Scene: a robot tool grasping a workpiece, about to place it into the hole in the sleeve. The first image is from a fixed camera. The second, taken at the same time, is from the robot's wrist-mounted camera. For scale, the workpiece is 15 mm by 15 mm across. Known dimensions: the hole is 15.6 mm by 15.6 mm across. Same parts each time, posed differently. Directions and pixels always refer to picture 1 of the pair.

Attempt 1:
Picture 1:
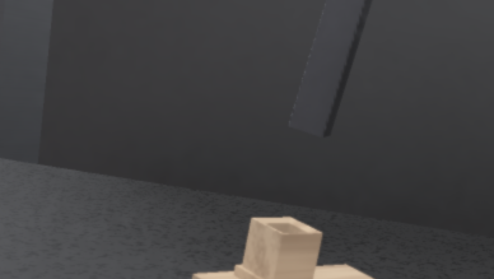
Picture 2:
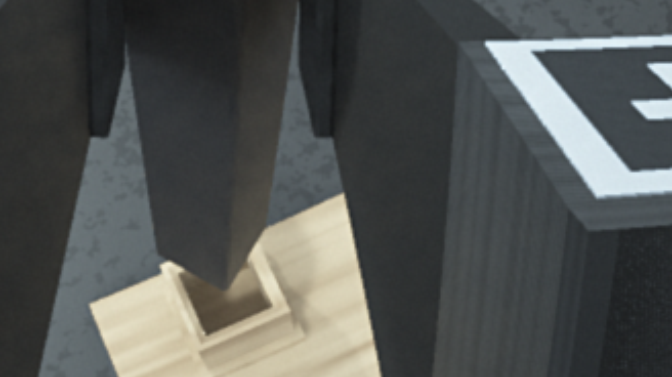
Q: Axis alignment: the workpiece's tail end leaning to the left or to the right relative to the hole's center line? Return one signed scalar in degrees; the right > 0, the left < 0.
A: 5.8

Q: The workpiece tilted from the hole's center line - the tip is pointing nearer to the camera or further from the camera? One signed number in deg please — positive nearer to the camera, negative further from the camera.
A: 0.5
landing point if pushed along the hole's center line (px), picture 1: (290, 226)
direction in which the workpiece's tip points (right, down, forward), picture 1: [-0.29, 0.95, 0.14]

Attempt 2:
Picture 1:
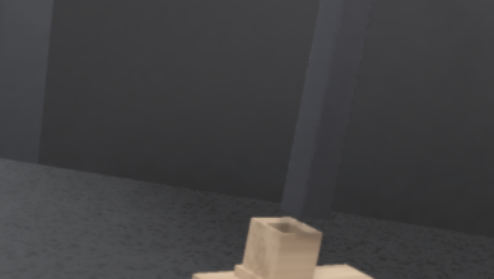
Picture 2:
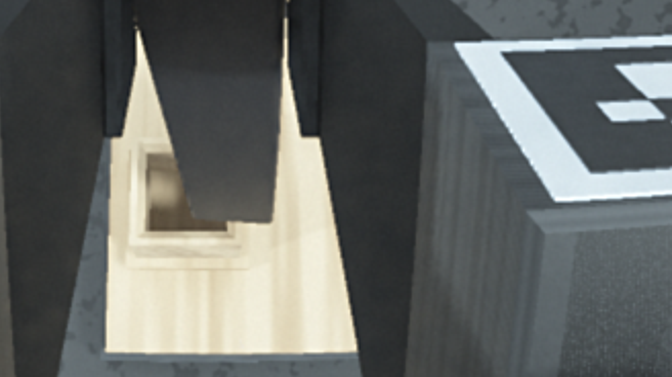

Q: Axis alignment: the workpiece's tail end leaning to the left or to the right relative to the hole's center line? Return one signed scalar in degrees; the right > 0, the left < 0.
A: -0.3

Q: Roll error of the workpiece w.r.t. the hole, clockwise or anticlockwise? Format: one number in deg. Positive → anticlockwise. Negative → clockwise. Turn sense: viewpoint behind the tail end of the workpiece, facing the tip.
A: -5.2

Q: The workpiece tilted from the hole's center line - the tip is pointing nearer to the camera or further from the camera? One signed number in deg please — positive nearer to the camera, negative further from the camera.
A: 2.8
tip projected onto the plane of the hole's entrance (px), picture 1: (301, 232)
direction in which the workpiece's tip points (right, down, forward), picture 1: [-0.19, 0.98, 0.10]

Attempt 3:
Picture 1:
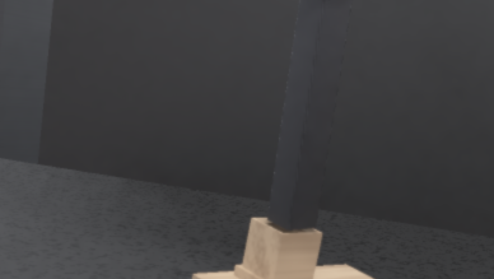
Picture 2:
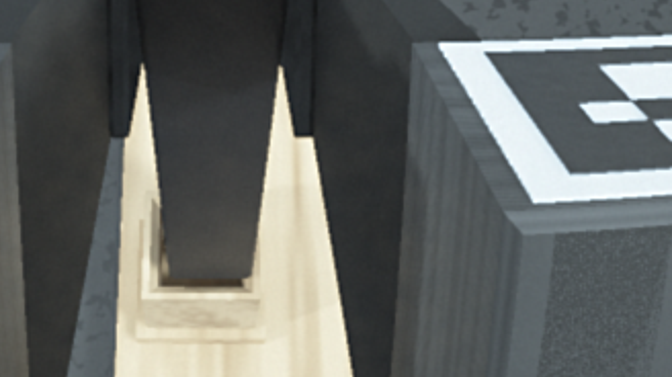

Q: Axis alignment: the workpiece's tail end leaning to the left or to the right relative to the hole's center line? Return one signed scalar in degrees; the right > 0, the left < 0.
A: -2.4

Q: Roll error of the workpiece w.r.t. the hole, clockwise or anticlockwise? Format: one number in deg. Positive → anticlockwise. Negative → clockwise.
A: 0.0

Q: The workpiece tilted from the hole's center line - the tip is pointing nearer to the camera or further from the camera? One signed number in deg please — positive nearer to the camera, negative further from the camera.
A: -1.7
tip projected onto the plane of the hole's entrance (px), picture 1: (290, 226)
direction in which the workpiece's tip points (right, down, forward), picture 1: [-0.15, 0.97, 0.18]
